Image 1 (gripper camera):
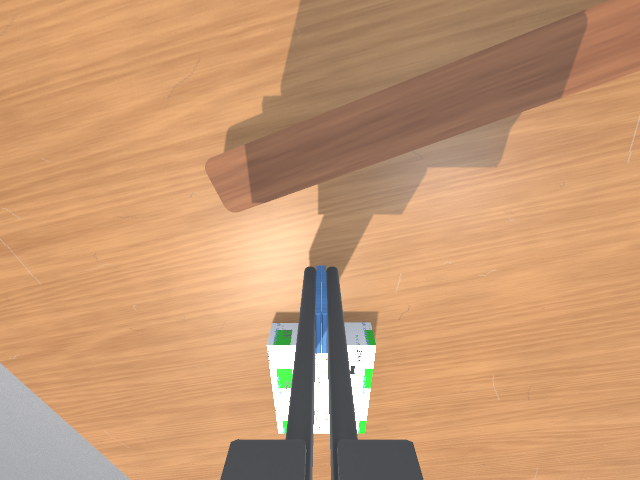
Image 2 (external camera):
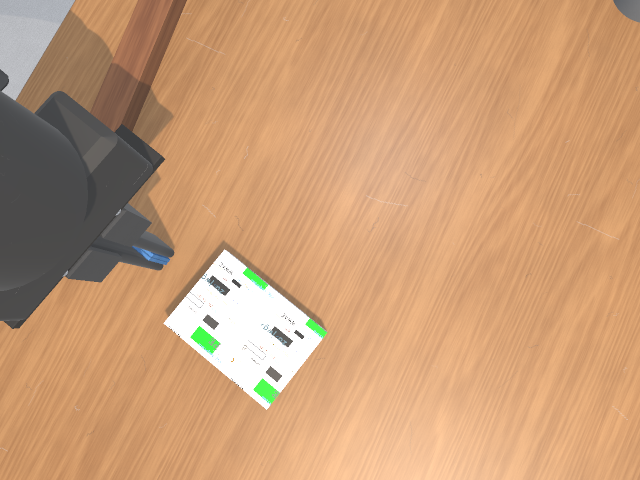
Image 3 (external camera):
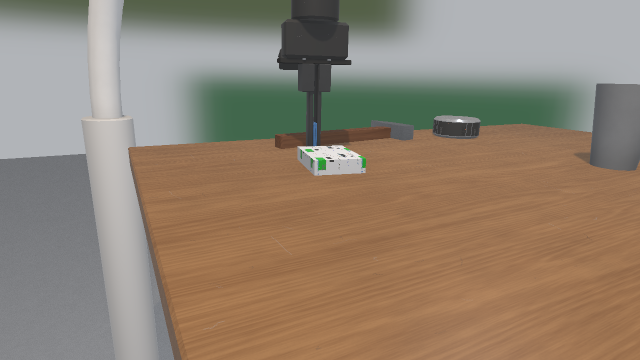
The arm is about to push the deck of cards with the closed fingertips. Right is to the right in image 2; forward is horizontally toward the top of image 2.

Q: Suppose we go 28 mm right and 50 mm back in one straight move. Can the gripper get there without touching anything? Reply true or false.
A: false
